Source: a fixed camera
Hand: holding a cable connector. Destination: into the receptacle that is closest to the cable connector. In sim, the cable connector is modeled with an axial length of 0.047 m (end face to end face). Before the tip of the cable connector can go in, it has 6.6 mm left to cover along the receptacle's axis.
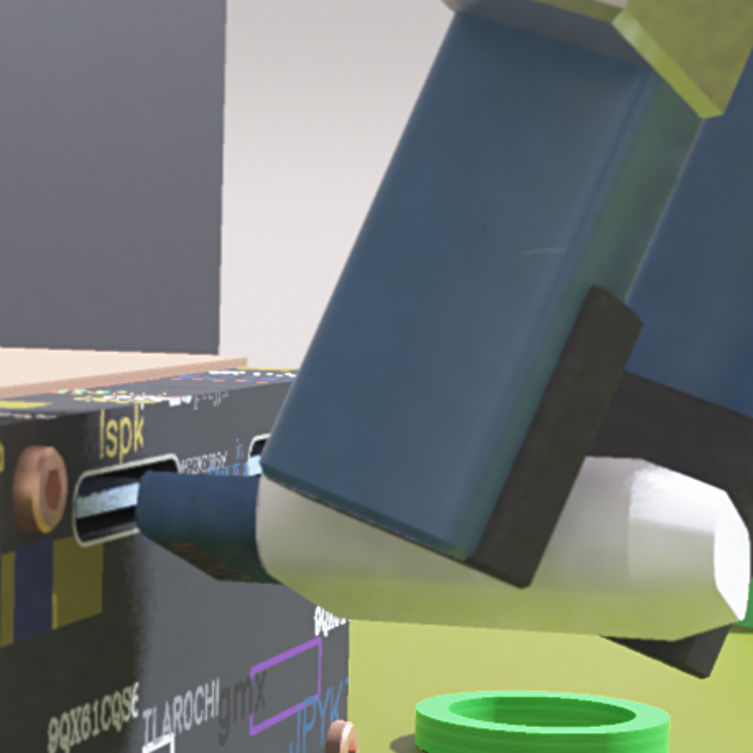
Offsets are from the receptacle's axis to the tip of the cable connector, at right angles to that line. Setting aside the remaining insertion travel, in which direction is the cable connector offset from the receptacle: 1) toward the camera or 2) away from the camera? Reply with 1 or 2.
1

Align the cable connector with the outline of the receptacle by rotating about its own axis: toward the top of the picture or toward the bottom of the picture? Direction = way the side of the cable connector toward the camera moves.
down

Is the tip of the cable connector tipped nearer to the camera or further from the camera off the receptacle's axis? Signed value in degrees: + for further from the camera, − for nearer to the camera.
-1
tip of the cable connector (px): (182,528)
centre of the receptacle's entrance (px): (129,498)
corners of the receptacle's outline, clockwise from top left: (75,478), (179,456), (178,517), (73,545)
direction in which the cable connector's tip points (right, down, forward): [-0.95, -0.03, 0.32]
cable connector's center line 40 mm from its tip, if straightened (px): (646,554)
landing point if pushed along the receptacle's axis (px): (111,524)
